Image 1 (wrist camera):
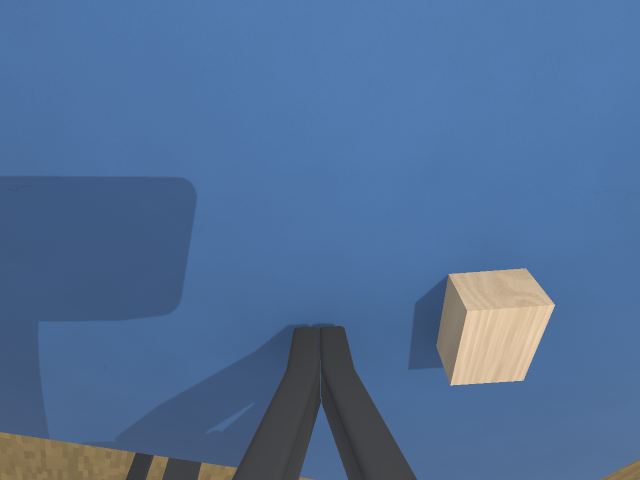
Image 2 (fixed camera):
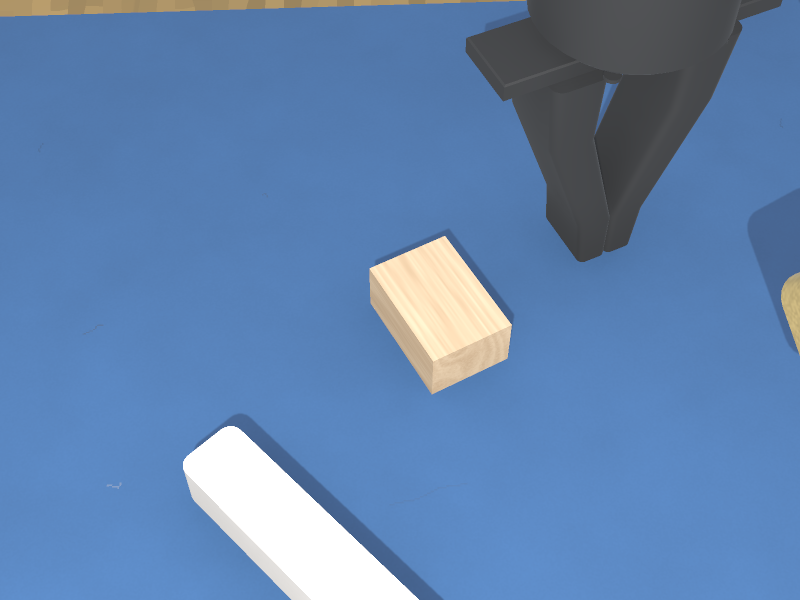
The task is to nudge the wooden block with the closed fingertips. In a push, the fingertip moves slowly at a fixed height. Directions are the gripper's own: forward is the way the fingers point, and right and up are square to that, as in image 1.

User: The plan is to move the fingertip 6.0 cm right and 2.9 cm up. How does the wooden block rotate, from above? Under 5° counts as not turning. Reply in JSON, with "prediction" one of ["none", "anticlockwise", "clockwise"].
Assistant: {"prediction": "clockwise"}
